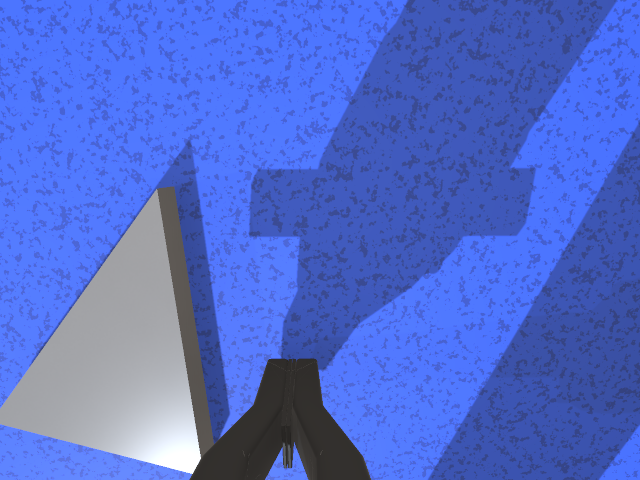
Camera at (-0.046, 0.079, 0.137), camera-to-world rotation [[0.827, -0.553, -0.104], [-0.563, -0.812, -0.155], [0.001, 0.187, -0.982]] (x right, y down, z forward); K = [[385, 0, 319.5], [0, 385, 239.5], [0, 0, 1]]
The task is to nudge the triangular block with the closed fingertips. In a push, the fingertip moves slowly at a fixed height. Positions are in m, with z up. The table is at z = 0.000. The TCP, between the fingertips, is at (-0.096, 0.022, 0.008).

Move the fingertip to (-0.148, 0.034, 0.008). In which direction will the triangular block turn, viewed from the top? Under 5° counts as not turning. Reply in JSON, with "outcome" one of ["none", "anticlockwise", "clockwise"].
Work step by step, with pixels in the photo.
The push goes from (293, 378) to (162, 425).
In the photo, it goes mostly left.
The center of mass is at (127, 359).
The push's line passes below the center of mass.
Pushing left, below the center of mass, turns it clockwise.
Answer: {"outcome": "clockwise"}

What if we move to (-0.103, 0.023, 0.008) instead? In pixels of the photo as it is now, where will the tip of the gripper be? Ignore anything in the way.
(276, 386)

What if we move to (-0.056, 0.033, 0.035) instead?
(380, 324)
